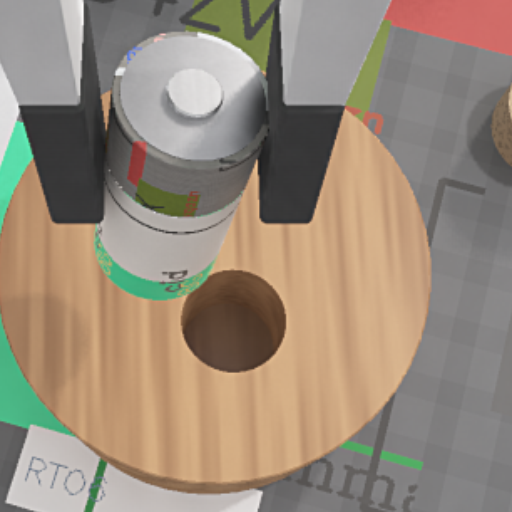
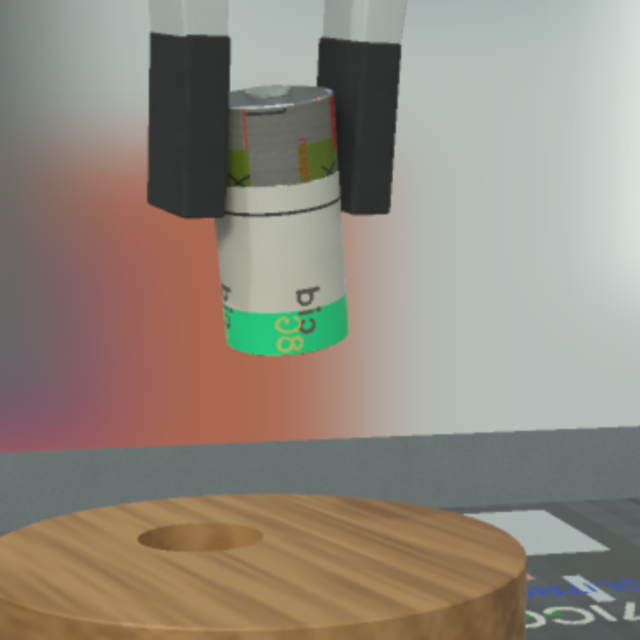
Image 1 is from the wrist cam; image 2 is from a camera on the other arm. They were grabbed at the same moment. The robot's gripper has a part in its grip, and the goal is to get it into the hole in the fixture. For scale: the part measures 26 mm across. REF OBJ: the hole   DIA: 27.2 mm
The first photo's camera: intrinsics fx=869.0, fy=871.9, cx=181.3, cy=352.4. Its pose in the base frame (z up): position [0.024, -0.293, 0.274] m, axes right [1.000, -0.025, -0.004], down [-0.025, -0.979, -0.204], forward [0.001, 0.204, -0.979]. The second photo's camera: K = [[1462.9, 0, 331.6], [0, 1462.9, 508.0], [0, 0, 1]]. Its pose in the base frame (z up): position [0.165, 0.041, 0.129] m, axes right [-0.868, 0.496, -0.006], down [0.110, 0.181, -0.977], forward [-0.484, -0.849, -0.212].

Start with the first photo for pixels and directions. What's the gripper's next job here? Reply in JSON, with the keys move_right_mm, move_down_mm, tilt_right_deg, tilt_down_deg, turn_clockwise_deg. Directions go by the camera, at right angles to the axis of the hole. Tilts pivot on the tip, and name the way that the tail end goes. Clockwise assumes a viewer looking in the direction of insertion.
{"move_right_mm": 18.6, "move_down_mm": 5.9, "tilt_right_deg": -9, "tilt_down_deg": 9, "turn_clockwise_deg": 0}
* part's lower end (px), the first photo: (155, 244)
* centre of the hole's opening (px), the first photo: (233, 320)
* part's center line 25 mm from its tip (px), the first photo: (172, 181)
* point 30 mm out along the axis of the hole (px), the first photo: (240, 288)
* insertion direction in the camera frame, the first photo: [0.00, 0.20, 0.98]
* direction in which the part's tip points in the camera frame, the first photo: [-0.15, 0.35, 0.92]
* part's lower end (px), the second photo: (287, 337)
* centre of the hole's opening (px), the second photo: (200, 536)
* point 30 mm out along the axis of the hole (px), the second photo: (197, 398)
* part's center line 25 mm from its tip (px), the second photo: (278, 220)
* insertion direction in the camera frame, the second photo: [0.01, 0.98, 0.21]
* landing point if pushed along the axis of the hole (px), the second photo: (290, 532)
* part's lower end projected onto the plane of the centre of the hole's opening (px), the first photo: (161, 298)

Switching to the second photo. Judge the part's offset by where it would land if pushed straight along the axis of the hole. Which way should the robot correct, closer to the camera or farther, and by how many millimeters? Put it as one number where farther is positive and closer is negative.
-2.4 mm

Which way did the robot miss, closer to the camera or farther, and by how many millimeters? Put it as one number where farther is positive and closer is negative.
+2.4 mm

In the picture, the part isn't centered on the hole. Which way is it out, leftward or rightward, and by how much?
Rightward, 19.4 mm

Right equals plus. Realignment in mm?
-19.4 mm
